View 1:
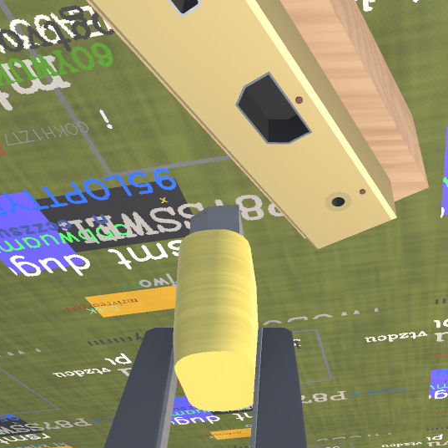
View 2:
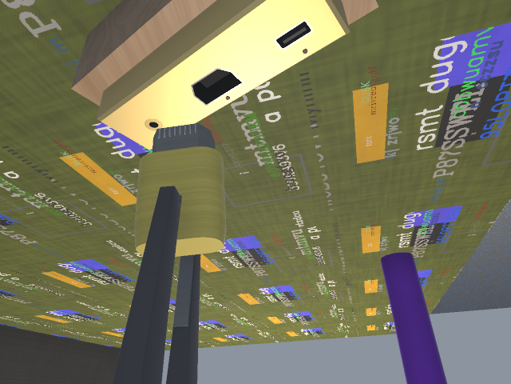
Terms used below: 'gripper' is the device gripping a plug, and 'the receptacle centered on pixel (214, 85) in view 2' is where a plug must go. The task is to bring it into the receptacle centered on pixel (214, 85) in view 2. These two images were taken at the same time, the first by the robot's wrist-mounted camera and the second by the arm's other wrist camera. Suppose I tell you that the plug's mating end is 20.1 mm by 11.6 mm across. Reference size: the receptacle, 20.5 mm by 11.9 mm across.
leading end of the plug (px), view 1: (220, 235)
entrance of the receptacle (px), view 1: (271, 114)
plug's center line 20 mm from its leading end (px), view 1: (219, 301)
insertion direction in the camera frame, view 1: [-0.04, -0.83, 0.56]
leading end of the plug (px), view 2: (182, 135)
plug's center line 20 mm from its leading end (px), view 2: (181, 186)
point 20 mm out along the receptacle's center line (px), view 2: (213, 122)
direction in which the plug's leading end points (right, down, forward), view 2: [-0.07, -0.89, 0.46]
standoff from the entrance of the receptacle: 36.1 mm
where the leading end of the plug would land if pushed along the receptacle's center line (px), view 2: (188, 63)
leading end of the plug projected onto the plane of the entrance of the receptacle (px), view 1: (227, 138)

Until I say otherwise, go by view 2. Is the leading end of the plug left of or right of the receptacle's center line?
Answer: left

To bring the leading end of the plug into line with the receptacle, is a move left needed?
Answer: no

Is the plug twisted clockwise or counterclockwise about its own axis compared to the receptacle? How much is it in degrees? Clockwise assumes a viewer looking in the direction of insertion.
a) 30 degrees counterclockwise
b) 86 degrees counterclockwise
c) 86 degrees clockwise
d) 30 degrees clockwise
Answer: d

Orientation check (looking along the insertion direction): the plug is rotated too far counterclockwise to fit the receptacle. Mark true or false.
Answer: False

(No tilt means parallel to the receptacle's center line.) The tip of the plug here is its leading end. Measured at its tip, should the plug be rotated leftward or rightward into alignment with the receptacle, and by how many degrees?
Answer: Rightward, 3°

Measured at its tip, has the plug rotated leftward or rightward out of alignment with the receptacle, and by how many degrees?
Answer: Leftward, 3°

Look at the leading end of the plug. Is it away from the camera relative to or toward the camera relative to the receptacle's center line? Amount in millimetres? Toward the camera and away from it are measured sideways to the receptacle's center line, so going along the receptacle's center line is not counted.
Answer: toward, 10.3 mm

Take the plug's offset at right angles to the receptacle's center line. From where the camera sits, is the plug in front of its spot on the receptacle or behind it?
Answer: in front

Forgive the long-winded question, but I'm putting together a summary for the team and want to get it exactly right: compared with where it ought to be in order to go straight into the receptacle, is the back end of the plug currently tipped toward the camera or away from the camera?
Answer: Away
